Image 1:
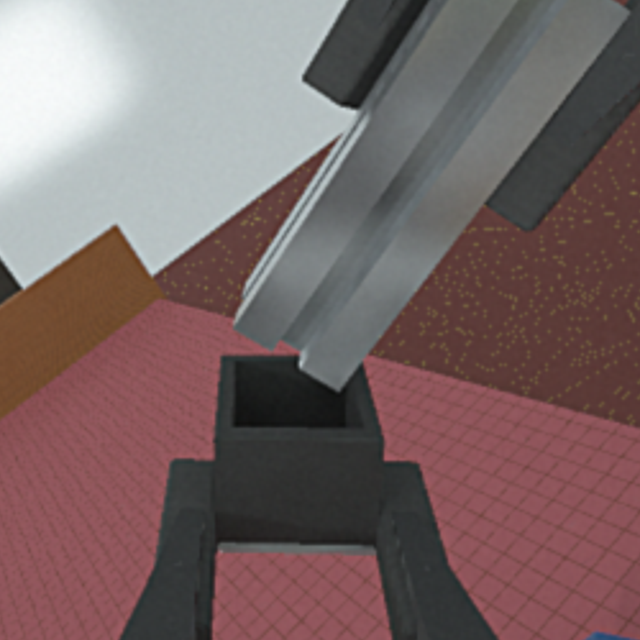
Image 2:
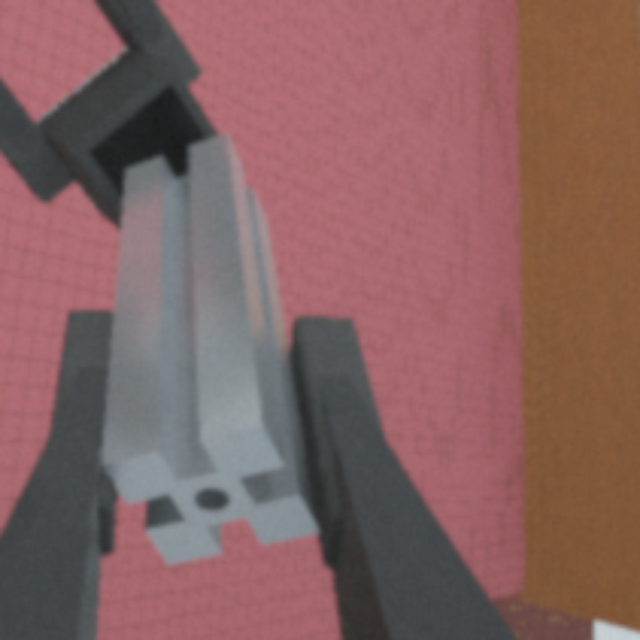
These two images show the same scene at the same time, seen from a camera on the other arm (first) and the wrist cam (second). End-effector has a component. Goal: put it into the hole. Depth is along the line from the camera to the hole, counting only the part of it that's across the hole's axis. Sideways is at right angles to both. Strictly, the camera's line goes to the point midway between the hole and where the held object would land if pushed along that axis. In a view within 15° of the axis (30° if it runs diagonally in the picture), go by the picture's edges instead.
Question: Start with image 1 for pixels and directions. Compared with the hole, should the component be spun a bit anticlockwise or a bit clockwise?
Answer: anticlockwise
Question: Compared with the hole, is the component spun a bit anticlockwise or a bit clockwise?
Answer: clockwise
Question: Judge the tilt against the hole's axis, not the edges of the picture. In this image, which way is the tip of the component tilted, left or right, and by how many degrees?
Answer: Left, 31 degrees
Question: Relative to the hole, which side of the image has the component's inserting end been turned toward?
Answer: Left
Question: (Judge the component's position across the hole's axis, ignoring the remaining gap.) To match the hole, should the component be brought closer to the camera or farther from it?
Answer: Closer
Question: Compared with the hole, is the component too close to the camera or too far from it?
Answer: Too far
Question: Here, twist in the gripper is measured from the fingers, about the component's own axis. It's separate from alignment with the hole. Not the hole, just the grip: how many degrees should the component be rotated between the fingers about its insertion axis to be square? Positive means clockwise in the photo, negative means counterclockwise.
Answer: 24°
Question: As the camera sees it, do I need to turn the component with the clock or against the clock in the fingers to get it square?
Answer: with
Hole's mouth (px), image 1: (294, 391)
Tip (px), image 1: (289, 333)
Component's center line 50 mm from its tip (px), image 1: (470, 75)
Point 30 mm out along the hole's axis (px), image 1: (297, 223)
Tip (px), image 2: (196, 192)
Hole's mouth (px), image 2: (157, 157)
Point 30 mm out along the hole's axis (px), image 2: (241, 203)
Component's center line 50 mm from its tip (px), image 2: (206, 398)
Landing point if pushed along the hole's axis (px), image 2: (178, 182)
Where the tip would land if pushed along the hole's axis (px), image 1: (288, 370)
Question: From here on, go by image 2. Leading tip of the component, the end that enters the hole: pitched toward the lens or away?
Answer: Away
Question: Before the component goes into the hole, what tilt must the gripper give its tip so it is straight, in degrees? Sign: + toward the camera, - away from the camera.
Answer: +14°
